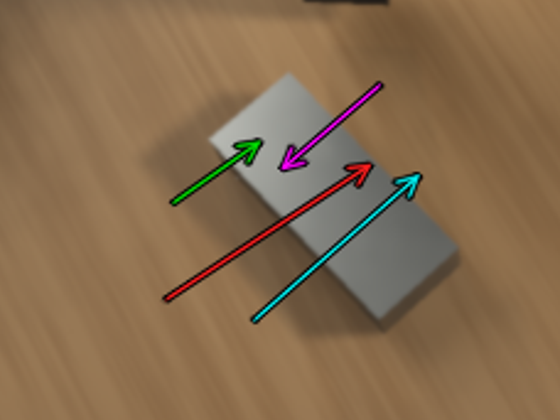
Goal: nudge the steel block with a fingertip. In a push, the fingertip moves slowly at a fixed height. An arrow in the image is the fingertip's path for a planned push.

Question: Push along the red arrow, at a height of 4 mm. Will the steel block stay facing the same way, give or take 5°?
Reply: No.
